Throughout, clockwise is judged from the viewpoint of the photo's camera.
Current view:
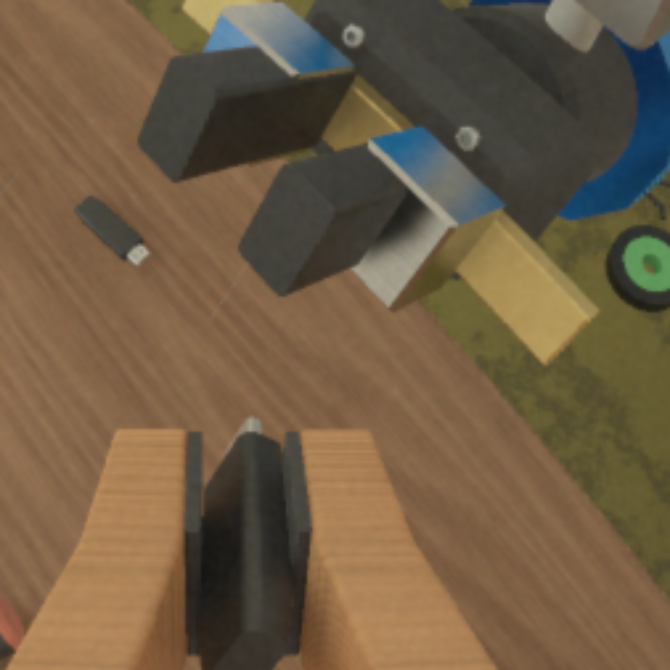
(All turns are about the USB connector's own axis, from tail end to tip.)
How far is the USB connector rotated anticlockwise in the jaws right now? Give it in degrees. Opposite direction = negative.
-26.9
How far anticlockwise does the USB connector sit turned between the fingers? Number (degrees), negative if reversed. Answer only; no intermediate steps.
-26.9
